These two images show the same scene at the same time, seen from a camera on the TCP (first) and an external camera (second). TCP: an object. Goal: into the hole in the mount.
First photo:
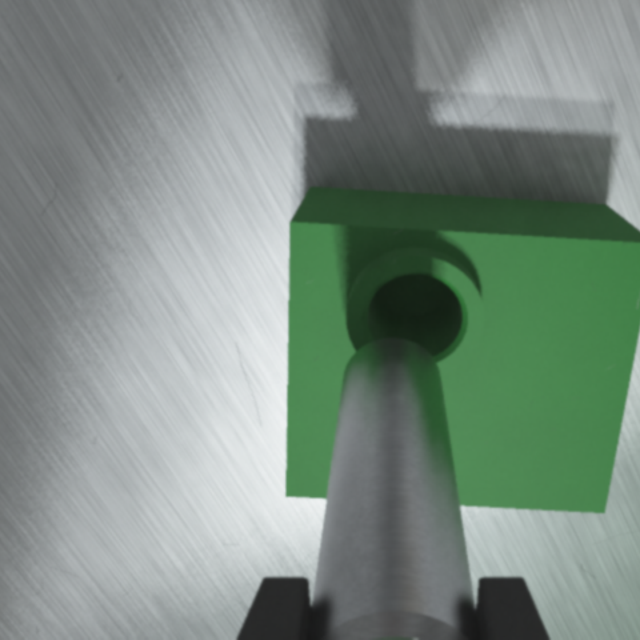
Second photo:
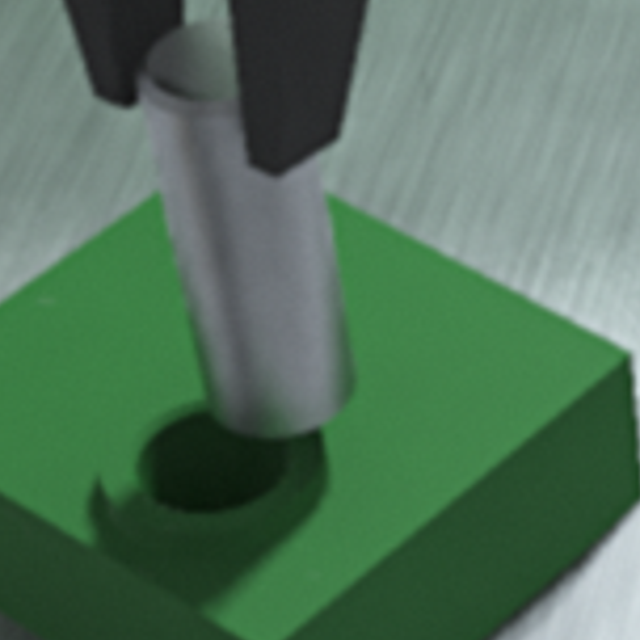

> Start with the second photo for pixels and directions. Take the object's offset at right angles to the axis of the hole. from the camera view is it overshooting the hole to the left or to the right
to the right
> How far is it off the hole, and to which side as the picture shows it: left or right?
14.6 mm to the right
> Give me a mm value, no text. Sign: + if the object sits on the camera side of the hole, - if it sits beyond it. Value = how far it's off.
-3.7
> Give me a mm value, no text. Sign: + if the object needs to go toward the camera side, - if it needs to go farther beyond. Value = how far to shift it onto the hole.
3.7
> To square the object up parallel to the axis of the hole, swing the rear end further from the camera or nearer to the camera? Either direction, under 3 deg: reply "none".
none
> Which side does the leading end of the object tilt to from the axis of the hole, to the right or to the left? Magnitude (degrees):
0 deg
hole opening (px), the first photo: [415, 320]
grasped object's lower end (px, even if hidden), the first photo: [392, 377]
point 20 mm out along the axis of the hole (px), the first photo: [417, 359]
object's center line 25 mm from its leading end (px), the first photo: [392, 441]
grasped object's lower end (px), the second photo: [282, 393]
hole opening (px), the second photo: [212, 454]
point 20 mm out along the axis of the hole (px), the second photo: [195, 374]
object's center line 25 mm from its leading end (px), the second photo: [262, 290]
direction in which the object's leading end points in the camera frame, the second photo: [0.02, 0.73, 0.68]
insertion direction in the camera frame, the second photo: [0.01, 0.73, 0.69]
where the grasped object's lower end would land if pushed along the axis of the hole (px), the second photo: [288, 426]
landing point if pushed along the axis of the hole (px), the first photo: [392, 360]
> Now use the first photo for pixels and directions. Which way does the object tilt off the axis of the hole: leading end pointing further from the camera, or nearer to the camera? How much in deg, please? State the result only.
0 deg
